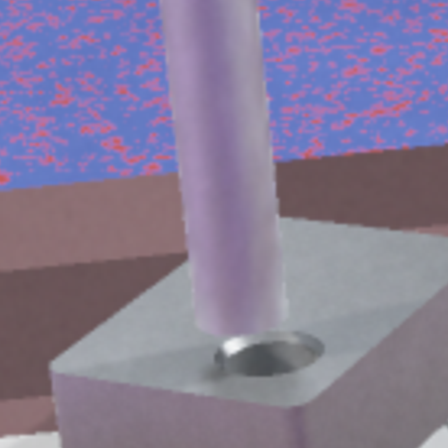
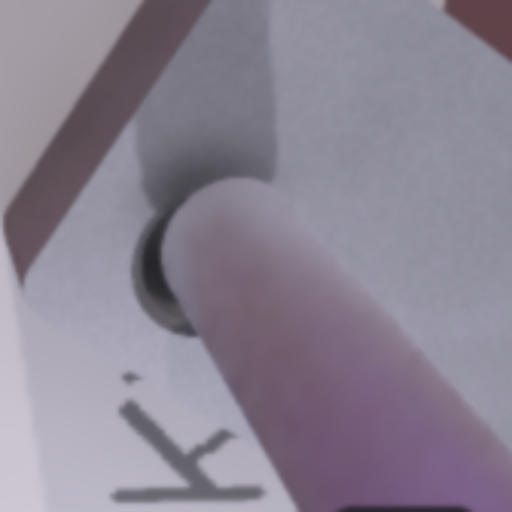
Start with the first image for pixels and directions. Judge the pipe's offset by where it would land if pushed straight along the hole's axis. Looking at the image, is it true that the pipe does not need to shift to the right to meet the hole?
No

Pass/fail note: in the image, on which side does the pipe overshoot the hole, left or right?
Left
